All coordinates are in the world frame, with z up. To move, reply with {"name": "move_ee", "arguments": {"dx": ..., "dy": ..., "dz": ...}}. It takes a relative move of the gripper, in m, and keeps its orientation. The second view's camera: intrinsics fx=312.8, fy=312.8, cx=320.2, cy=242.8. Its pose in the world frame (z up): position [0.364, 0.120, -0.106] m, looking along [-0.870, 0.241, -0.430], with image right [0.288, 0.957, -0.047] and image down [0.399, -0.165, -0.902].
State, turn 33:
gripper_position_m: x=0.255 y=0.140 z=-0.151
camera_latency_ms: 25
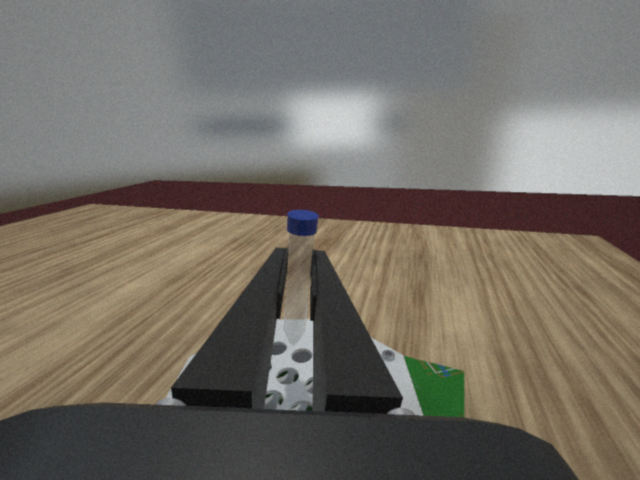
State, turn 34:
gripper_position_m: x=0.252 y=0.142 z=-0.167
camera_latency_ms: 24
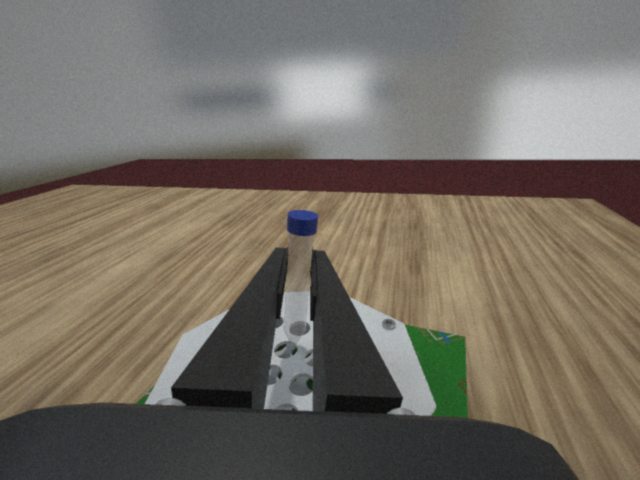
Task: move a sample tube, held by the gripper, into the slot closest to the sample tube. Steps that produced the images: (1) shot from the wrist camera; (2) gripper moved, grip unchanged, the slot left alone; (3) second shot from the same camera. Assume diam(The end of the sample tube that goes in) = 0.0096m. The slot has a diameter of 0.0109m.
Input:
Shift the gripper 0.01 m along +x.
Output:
{"name": "move_ee", "arguments": {"dx": 0.010, "dy": 0.000, "dz": 0.000}}
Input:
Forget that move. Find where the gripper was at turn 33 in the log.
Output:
x=0.255 y=0.140 z=-0.151
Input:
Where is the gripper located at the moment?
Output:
x=0.252 y=0.142 z=-0.167
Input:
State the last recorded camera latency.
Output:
24 ms
